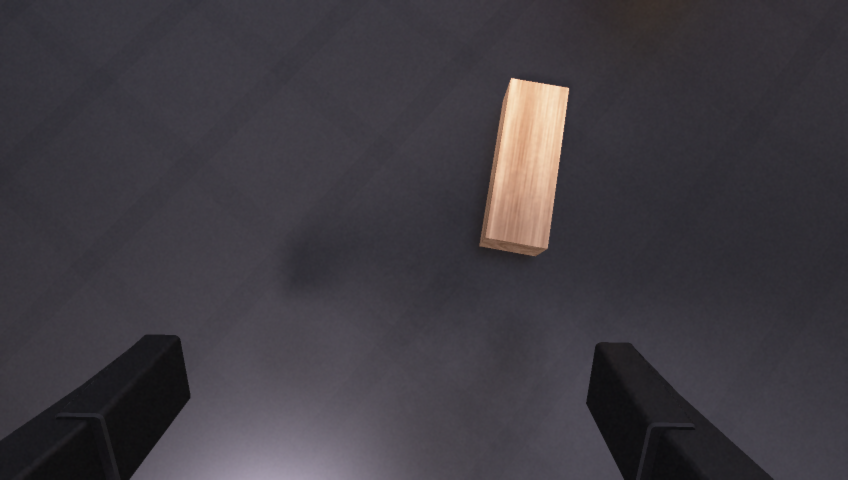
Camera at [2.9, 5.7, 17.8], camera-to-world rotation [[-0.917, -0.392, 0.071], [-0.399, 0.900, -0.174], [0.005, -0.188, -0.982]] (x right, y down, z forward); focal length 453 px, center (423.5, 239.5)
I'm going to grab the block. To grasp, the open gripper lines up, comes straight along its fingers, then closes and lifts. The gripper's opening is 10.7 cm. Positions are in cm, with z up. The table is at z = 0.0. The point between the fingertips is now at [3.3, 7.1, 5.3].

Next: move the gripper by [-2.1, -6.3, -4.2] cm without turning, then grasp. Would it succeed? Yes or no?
Yes

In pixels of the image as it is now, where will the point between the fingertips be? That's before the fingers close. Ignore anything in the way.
[516, 224]

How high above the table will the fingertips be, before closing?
1.1 cm
